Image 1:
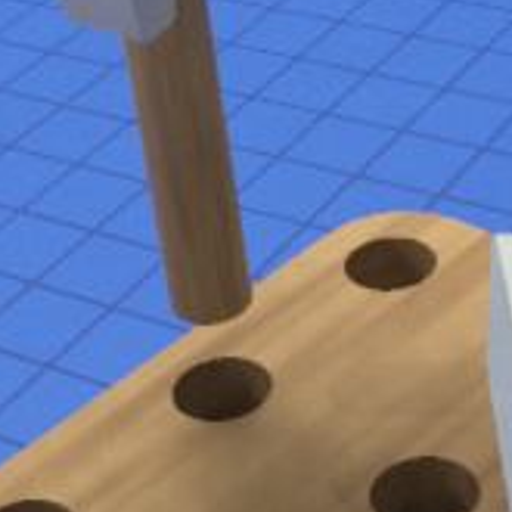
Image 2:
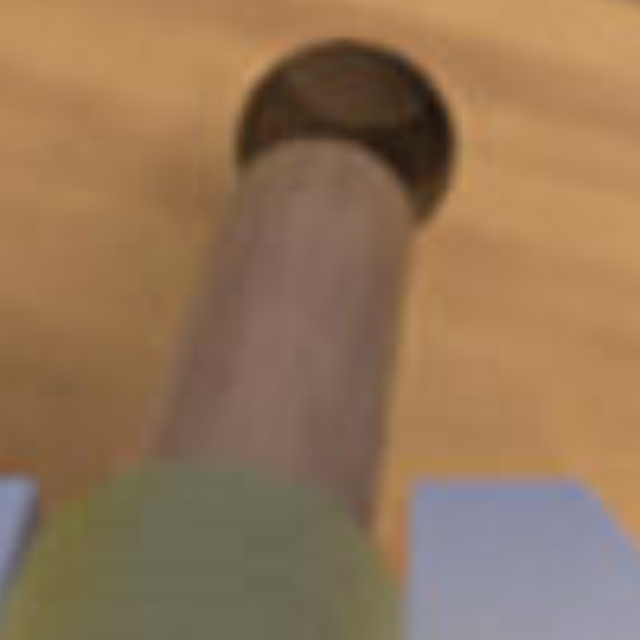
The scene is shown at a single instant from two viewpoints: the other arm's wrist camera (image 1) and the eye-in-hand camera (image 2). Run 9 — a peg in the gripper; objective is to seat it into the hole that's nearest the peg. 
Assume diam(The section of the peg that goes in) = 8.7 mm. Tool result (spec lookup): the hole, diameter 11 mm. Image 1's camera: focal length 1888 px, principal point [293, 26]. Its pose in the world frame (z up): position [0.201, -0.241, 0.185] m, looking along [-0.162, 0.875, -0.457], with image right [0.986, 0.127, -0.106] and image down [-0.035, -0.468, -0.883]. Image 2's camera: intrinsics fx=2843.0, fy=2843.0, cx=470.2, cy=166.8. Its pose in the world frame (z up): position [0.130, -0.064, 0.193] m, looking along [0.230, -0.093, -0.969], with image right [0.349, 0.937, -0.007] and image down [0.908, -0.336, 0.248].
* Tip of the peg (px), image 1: [211, 300]
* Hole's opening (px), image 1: [222, 388]
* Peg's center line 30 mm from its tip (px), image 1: [169, 49]
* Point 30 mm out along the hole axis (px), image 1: [185, 151]
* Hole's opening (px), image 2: [345, 148]
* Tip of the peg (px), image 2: [317, 234]
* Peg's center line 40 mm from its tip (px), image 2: [228, 574]
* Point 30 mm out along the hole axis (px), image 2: [307, 336]
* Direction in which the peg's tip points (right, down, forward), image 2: [0.02, -0.24, 0.97]
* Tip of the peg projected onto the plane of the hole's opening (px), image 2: [332, 166]
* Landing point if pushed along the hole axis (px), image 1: [226, 394]
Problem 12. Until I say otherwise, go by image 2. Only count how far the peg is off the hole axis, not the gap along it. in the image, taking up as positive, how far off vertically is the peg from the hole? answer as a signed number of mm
-1 mm
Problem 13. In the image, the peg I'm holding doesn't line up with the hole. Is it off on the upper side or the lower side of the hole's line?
lower
